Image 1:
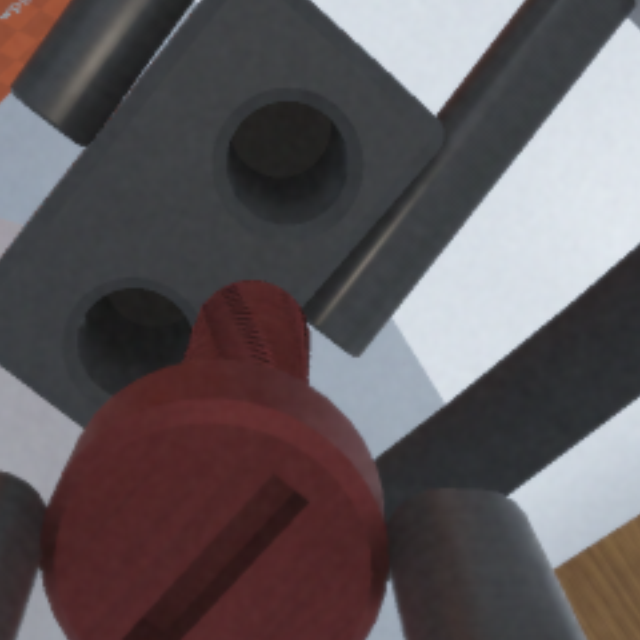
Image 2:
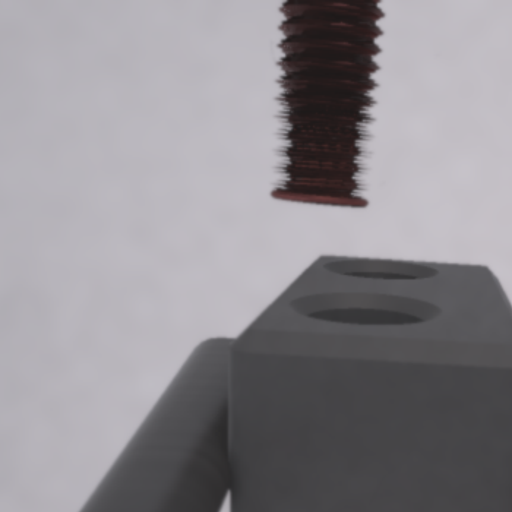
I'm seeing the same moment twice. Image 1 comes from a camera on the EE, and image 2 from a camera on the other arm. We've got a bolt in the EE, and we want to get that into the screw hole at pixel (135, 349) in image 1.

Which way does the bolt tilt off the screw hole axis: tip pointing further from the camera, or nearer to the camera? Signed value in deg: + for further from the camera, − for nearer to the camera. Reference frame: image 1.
-1
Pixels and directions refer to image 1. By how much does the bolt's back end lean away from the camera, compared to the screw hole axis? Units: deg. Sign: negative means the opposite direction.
1
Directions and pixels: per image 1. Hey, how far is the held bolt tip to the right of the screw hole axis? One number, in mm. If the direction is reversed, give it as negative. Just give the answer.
16.1
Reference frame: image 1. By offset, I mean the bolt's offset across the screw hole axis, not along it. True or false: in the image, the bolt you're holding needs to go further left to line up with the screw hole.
True
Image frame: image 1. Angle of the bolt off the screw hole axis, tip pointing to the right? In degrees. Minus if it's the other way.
3
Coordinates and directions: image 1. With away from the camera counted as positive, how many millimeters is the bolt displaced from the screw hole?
-7.9 mm
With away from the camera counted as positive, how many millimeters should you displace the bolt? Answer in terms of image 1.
7.9 mm
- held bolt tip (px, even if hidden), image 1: [252, 334]
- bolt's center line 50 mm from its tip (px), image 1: [231, 464]
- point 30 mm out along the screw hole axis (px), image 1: [118, 415]
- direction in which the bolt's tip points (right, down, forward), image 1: [0.00, -0.38, 0.92]
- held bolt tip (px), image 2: [319, 202]
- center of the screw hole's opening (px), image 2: [381, 269]
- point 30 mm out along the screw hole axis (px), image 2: [389, 96]
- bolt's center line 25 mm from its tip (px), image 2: [330, 34]
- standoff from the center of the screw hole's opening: 12.4 mm
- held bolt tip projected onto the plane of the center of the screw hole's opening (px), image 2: [317, 279]
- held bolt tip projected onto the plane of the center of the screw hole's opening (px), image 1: [252, 311]
